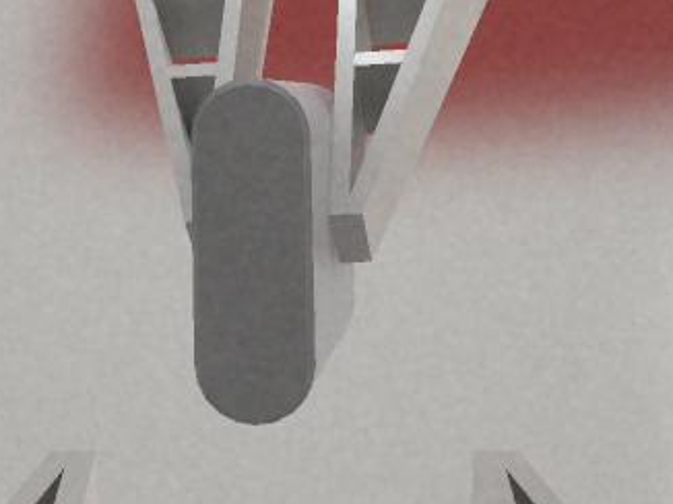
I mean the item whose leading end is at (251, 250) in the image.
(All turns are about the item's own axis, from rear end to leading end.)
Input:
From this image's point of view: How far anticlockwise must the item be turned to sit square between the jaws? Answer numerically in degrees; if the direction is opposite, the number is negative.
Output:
2
